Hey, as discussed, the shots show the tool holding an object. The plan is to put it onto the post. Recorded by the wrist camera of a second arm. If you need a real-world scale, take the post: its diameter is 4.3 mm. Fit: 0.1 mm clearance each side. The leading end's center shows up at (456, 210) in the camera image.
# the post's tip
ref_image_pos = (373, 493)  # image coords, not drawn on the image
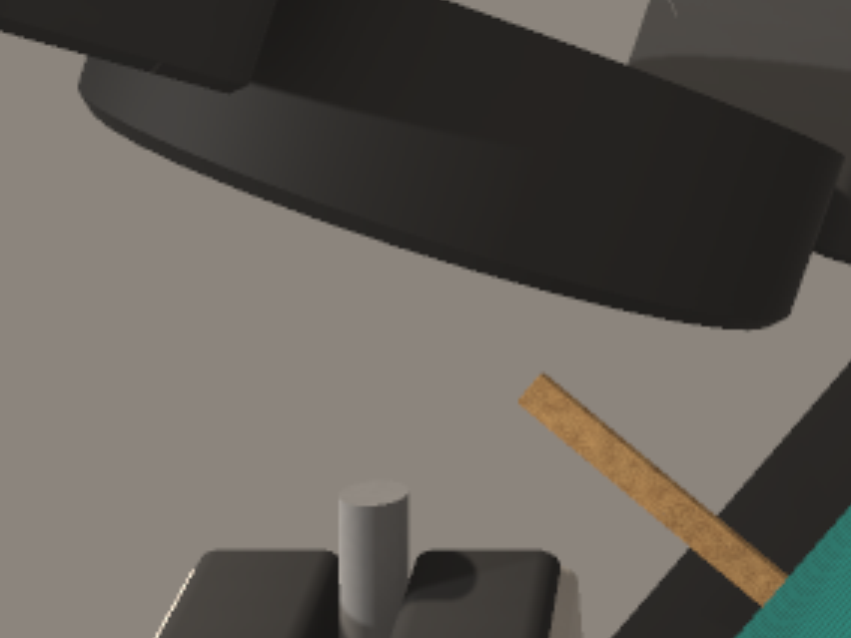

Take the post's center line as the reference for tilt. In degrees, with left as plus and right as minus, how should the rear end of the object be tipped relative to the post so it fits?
+18°

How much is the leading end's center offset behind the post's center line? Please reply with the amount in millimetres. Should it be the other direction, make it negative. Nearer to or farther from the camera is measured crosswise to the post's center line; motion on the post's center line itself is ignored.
-7.2
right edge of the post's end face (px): (408, 490)
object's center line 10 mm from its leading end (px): (512, 43)
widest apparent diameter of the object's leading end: 743 px
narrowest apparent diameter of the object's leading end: 85 px
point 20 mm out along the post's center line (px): (371, 180)
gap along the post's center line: 19.1 mm
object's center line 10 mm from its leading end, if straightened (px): (456, 32)
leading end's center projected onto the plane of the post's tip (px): (455, 533)
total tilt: 18°
